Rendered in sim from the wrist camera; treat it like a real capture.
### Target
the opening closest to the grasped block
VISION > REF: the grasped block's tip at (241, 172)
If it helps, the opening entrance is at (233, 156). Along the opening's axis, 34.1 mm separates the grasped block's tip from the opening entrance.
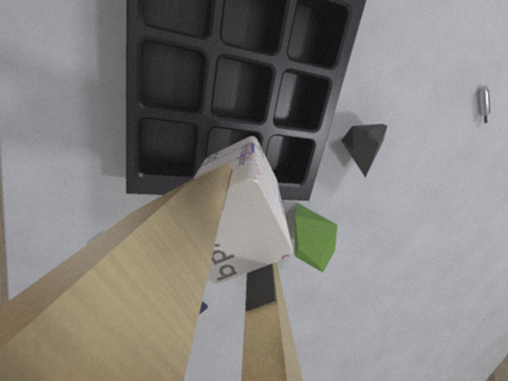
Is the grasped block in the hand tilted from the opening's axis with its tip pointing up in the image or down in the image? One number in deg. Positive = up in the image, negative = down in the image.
-3

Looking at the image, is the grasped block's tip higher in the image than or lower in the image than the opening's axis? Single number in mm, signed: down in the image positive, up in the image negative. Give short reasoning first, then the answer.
Tip at (241, 172), opening at (233, 156)
Gap along the axis ≈ 34.1 mm
Pushed straight in, it lands at (231, 158)
Its miss has a component of 1.2 px down in the image
Scale that way ≈ 1.13 px/mm
Offset = 1.2 / 1.13 = 1.1 mm
Final answer: 1.1

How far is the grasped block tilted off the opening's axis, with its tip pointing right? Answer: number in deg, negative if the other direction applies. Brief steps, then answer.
Tip at (241, 172)
50 mm back along its center line: (237, 200)
If it were straight, that would be at (263, 202)
The difference has a component of 24.9 px left
At about 1.71 px/mm, that's 24.9 / 1.71 = 14.6 mm
Its tail end leans asin(14.6 / 50) = 17° that way, so its tip points right
Final answer: 17

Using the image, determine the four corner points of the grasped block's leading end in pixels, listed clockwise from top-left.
(203, 159), (254, 135), (277, 184), (229, 205)

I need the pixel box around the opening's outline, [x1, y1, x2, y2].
[204, 127, 262, 182]

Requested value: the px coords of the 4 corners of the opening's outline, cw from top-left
(210, 127), (262, 134), (252, 182), (204, 179)

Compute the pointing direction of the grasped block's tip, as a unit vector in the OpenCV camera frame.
[0.00, -0.38, 0.92]
